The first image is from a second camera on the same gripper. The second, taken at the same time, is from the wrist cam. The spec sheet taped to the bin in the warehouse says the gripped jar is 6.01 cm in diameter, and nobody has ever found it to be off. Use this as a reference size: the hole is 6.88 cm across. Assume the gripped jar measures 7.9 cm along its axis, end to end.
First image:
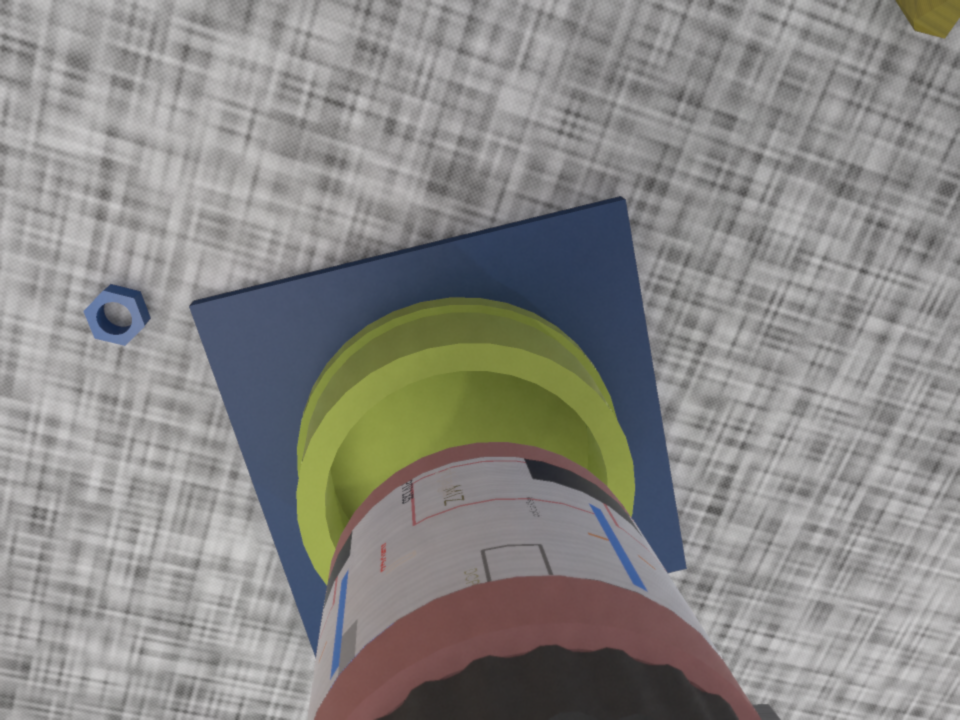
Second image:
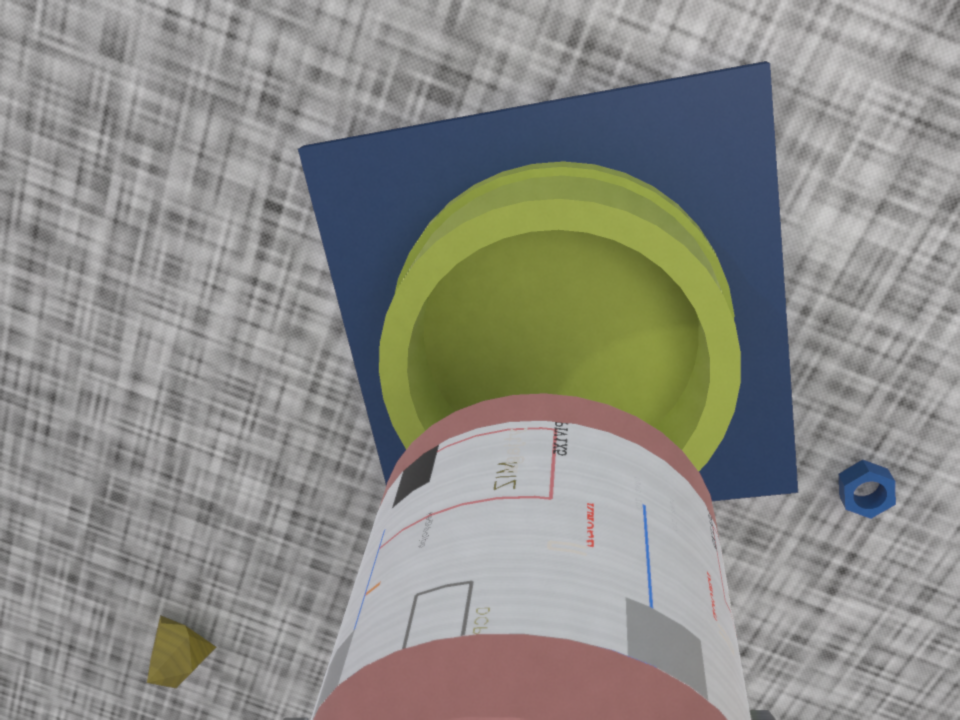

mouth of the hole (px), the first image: (468, 503)
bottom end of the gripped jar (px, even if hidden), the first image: (488, 589)
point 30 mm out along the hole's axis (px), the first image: (481, 573)
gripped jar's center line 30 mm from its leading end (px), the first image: (508, 681)
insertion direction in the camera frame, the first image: [-0.10, -0.34, 0.93]
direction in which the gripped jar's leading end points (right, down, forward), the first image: [-0.09, -0.23, 0.97]
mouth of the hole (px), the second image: (555, 376)
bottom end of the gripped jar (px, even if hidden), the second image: (546, 526)
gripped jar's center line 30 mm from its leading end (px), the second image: (536, 655)
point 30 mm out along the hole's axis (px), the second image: (550, 439)
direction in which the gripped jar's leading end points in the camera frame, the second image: [0.11, -0.50, 0.86]
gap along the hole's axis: 47.9 mm
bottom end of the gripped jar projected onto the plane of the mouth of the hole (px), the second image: (555, 409)
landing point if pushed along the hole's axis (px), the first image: (466, 472)
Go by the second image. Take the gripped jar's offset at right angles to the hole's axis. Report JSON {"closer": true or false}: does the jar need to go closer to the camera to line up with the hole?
{"closer": true}
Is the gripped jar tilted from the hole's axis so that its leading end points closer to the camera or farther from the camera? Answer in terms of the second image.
closer
